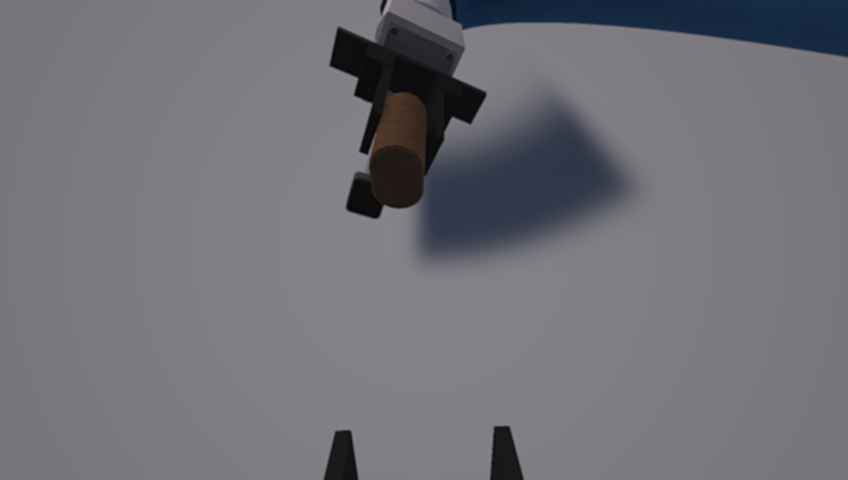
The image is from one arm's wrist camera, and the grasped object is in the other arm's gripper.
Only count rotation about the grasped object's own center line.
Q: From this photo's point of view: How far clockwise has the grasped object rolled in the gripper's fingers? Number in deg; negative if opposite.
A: -23
